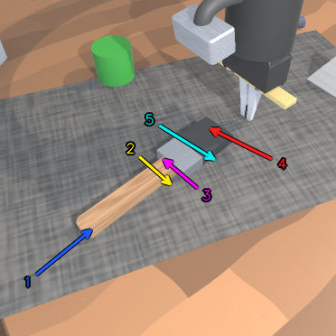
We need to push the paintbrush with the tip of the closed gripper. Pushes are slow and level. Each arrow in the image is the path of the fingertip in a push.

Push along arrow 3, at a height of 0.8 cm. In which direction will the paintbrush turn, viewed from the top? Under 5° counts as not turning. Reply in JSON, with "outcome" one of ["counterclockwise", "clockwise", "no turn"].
{"outcome": "counterclockwise"}
